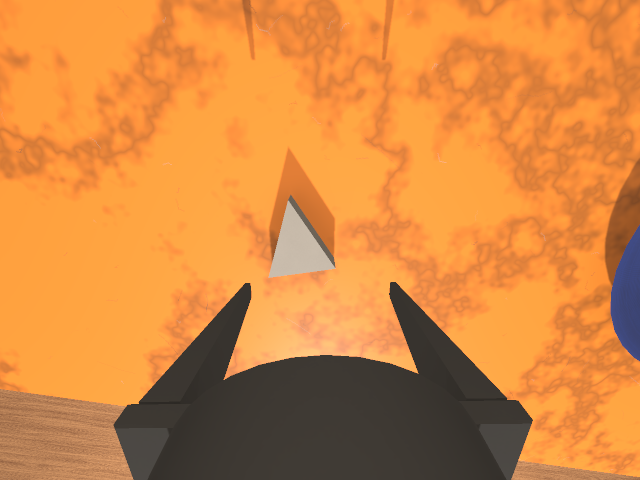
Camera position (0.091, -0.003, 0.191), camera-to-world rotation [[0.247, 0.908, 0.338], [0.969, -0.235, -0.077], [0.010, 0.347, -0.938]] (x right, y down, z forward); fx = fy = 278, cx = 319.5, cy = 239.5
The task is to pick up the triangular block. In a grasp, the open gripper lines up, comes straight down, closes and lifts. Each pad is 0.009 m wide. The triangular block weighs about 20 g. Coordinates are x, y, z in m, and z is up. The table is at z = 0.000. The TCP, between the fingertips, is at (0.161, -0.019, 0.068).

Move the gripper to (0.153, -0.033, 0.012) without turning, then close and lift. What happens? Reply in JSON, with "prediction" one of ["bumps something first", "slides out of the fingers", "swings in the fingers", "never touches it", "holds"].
{"prediction": "holds"}

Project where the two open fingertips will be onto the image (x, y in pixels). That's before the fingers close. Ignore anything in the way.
(247, 242) and (349, 242)

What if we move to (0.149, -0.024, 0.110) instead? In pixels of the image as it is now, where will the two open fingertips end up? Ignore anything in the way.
(200, 325) and (402, 323)

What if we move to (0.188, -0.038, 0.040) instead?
(247, 309) and (356, 308)

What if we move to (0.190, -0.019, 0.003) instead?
(283, 278) and (375, 277)

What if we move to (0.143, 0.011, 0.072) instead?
(299, 245) and (451, 244)

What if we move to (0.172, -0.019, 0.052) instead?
(263, 291) and (386, 290)

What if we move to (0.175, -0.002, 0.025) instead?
(297, 269) and (403, 268)

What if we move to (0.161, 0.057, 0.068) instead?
(402, 254) and (546, 253)
